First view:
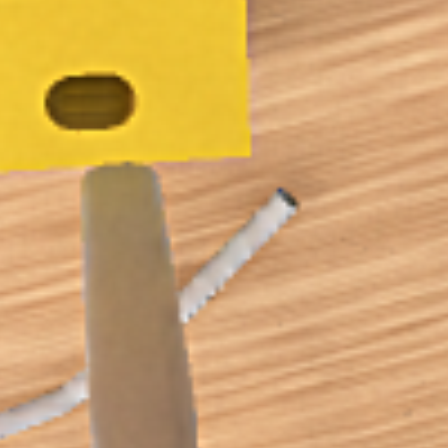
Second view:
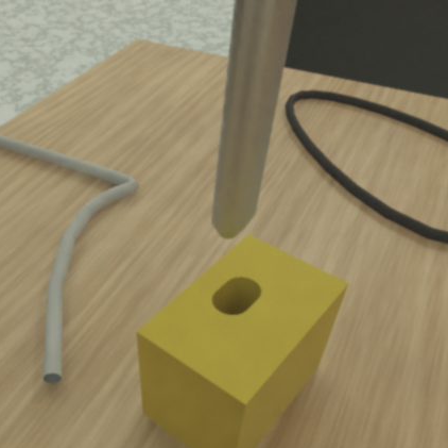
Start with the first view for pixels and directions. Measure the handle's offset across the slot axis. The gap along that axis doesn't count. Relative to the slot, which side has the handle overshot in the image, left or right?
Right
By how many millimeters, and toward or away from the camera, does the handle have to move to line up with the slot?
0.8 mm toward the camera.
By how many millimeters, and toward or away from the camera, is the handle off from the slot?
0.8 mm away from the camera.
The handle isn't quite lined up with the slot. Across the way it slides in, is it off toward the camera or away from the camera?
away
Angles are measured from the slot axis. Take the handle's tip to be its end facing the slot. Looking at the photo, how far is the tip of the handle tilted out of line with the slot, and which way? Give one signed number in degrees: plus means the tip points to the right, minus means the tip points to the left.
-2°
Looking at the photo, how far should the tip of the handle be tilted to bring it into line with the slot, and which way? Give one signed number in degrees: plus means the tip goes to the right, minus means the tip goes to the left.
2°
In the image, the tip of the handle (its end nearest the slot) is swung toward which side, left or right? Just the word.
left
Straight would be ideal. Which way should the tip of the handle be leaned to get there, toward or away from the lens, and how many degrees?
Toward the lens, 3°
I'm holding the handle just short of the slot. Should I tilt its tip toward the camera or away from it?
Toward the camera.
